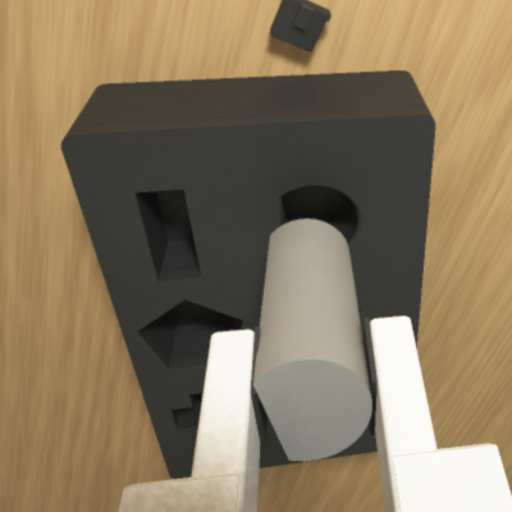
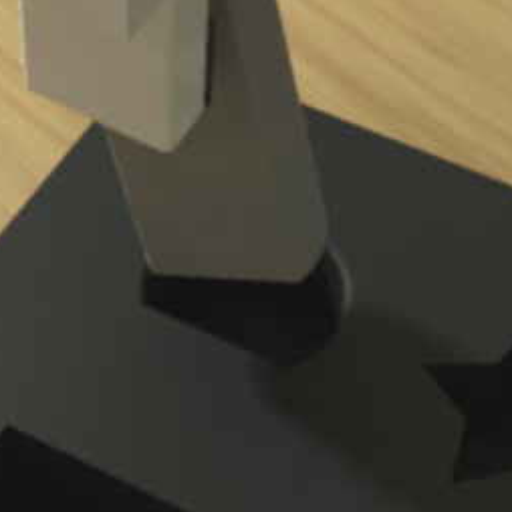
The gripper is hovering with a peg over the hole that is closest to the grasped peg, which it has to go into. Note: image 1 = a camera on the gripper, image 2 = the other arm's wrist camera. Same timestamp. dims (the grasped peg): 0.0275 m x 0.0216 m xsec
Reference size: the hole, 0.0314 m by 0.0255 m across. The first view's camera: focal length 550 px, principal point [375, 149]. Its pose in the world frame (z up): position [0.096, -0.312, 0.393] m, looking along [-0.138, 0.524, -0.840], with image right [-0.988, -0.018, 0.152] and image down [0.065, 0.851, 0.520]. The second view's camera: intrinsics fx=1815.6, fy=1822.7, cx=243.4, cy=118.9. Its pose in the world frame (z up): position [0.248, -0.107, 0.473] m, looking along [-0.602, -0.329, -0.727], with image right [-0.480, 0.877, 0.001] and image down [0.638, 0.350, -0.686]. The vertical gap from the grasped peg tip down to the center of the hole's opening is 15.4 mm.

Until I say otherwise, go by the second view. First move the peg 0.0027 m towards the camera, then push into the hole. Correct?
No. That move goes the wrong way. Tilt the peg's rear end 11° right and 4° towards the camera, pivoting on its tip. Roll it 15° clockwise, as seen from its rear end. Shift the peg 0.0027 m away from the camera. Then guide it straight in.

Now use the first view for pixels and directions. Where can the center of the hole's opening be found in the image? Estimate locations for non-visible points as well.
[312, 225]

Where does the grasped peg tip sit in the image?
[306, 258]

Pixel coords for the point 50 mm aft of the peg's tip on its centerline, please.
[307, 372]

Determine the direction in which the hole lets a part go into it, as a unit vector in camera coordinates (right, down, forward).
[-0.15, -0.52, 0.84]

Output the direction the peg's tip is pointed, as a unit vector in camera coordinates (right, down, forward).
[-0.12, -0.34, 0.93]

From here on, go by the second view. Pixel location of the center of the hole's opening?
[246, 288]

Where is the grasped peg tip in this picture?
[237, 238]

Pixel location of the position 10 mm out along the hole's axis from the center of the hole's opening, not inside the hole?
[246, 247]

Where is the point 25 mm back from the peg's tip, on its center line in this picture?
[204, 118]

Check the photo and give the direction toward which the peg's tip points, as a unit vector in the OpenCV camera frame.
[0.19, 0.72, 0.67]

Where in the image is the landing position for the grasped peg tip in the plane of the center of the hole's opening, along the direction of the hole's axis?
[237, 301]

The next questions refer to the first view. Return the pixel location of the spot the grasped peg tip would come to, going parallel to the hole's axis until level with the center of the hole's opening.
[304, 226]
